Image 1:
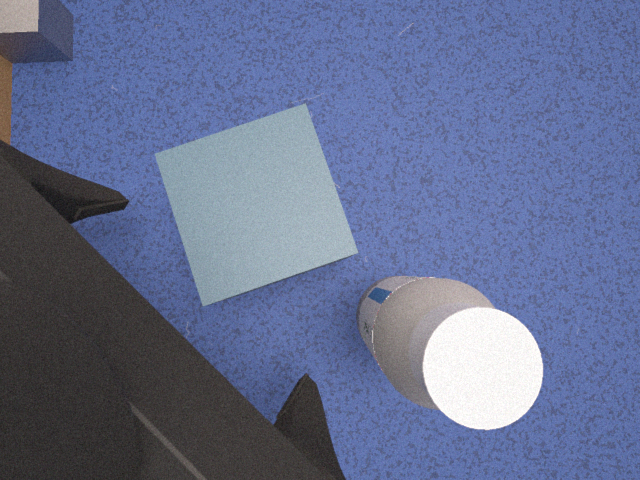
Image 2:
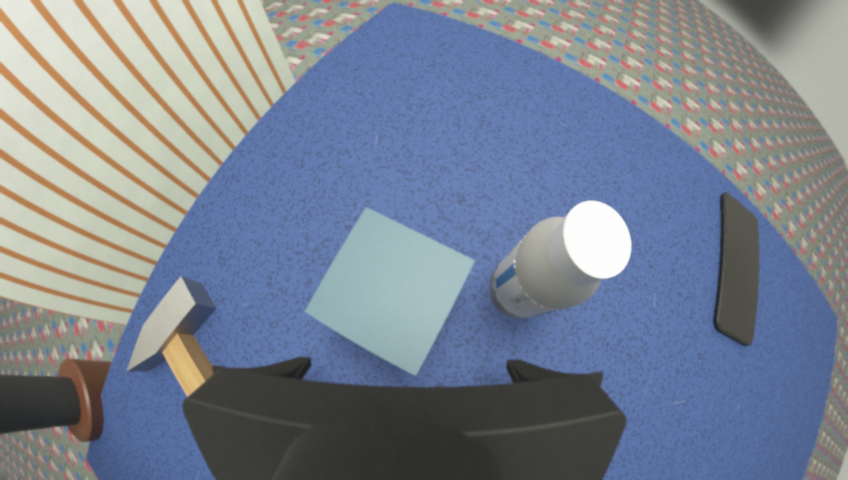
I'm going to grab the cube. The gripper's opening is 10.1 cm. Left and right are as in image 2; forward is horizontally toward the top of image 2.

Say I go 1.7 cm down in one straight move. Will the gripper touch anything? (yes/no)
no
